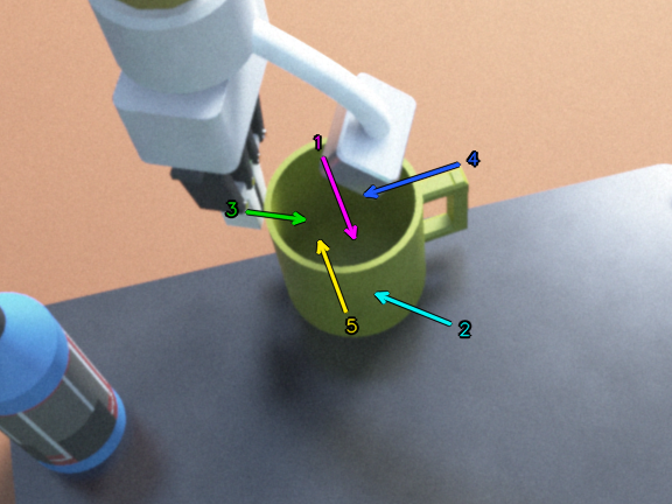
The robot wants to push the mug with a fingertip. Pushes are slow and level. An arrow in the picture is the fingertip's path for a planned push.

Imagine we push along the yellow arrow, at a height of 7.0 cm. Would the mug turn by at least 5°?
Yes.
